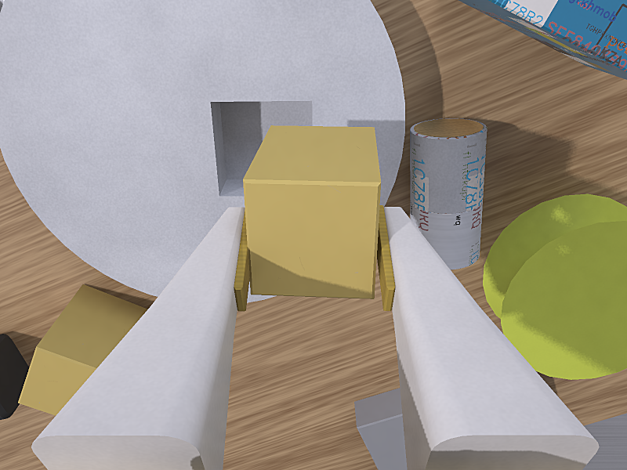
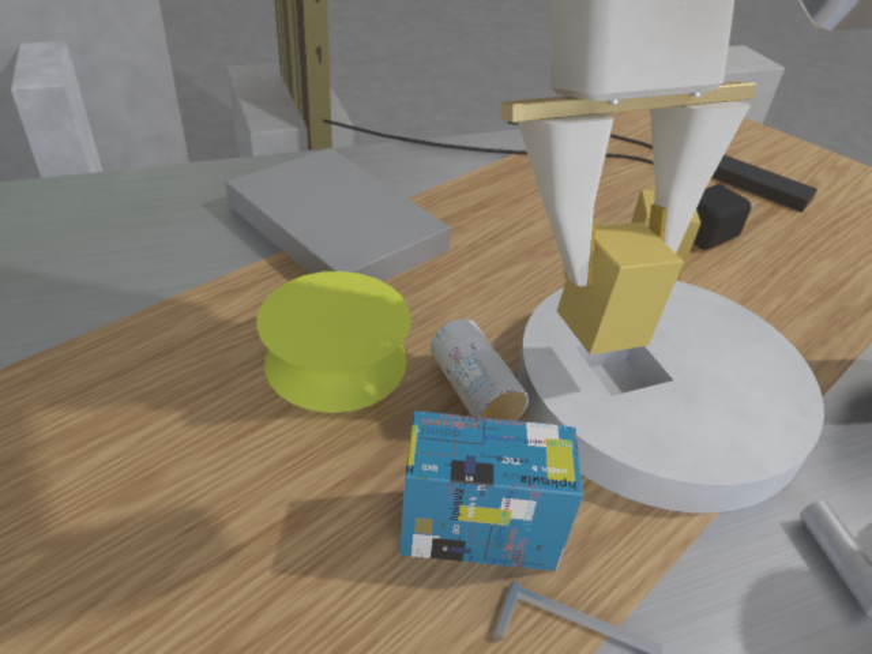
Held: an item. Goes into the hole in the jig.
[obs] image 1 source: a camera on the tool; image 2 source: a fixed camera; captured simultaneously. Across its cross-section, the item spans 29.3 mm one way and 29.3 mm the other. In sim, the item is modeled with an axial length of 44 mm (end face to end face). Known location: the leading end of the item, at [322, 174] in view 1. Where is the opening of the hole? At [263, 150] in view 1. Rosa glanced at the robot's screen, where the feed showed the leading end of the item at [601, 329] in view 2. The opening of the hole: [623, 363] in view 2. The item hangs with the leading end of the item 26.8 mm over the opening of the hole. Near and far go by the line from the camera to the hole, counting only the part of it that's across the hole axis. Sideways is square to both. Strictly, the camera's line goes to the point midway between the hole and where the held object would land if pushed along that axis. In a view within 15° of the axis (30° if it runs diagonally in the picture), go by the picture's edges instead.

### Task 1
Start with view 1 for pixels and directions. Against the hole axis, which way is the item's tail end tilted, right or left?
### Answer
left
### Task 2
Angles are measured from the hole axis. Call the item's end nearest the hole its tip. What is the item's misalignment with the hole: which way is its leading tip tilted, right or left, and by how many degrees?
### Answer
Right, 4 degrees
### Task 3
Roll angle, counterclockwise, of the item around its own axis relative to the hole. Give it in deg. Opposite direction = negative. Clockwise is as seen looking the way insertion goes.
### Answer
0
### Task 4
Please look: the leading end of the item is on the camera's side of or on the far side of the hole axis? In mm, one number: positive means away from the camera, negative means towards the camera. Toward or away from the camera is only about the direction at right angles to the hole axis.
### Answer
-3.6
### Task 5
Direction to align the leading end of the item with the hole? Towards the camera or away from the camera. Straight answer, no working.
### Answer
away
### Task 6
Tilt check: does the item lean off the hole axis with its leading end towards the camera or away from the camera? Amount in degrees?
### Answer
1 deg towards
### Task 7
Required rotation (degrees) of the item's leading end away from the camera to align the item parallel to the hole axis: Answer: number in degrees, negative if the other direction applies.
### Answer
+1
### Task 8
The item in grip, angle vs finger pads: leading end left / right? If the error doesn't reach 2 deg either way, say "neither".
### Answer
right
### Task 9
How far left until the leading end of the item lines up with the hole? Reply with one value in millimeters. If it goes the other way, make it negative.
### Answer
+19.3
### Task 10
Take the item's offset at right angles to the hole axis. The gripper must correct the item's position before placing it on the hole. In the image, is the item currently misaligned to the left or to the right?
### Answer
To the right
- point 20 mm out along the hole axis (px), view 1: [258, 169]
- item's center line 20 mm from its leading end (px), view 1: [318, 201]
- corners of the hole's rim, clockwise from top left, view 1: [210, 101], [312, 100], [313, 195], [219, 196]
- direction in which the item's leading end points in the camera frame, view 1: [0.07, -0.45, 0.89]
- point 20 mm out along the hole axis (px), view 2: [634, 331]
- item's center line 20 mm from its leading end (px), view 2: [614, 292]
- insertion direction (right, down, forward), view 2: [-0.07, 0.74, 0.66]
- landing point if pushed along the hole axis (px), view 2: [588, 373]
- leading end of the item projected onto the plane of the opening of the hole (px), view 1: [321, 147]
